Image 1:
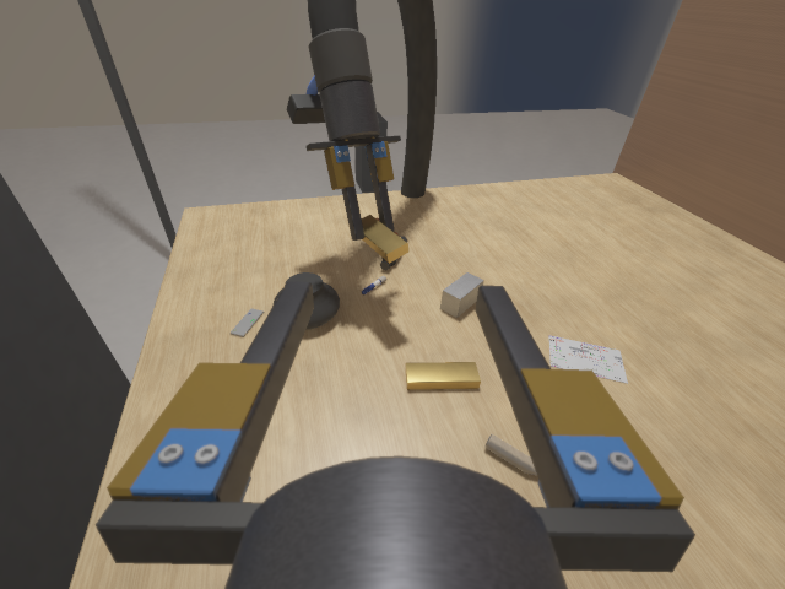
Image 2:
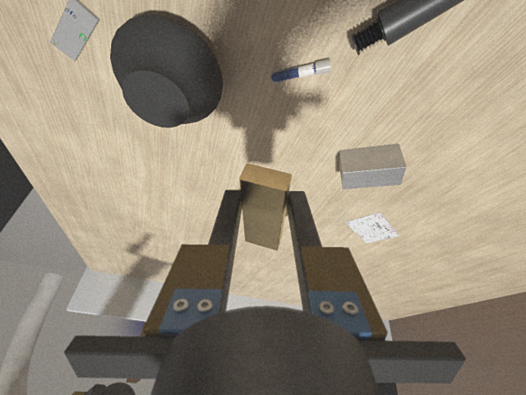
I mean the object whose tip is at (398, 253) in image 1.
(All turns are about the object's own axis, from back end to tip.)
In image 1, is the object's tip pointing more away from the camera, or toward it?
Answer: toward
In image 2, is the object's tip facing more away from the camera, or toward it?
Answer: away
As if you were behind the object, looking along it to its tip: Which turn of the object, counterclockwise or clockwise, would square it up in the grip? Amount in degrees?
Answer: 17 degrees counterclockwise
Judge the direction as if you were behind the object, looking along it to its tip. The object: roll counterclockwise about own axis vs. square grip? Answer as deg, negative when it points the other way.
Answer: -17
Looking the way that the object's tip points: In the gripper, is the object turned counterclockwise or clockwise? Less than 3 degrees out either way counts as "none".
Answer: clockwise
